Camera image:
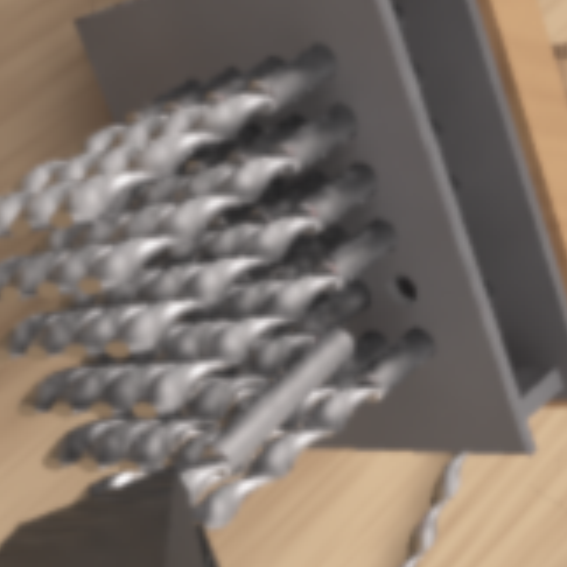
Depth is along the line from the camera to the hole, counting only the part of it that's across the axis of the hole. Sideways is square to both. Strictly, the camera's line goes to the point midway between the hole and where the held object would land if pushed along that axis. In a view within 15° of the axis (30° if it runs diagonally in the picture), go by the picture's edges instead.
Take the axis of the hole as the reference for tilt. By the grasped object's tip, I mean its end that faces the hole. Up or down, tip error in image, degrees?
Up 5°
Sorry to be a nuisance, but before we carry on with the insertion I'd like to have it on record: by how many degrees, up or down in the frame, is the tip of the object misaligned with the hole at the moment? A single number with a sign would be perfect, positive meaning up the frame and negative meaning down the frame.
+5°
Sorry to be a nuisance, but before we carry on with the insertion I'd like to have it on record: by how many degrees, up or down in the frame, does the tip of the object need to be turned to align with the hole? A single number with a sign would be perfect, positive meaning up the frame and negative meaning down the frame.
-5°
